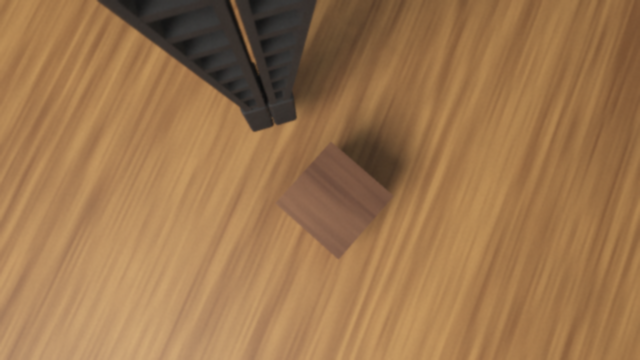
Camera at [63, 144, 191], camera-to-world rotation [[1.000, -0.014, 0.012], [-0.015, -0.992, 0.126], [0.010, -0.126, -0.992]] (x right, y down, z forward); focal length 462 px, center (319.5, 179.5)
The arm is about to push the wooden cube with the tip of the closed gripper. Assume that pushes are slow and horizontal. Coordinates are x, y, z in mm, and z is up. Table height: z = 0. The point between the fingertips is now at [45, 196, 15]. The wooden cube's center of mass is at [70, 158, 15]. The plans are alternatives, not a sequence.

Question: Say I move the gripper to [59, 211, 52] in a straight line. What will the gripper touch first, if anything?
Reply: Nothing

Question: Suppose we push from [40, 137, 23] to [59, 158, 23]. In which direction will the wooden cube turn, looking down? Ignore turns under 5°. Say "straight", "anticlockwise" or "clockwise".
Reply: clockwise

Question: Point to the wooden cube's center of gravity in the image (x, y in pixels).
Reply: [333, 202]

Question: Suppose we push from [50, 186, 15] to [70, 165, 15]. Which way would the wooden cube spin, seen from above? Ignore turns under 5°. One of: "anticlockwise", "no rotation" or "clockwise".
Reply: clockwise

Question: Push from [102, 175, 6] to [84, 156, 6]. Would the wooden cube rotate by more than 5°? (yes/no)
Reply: yes

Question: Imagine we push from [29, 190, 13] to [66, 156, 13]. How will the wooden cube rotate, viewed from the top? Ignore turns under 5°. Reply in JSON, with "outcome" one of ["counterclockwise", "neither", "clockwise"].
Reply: {"outcome": "counterclockwise"}
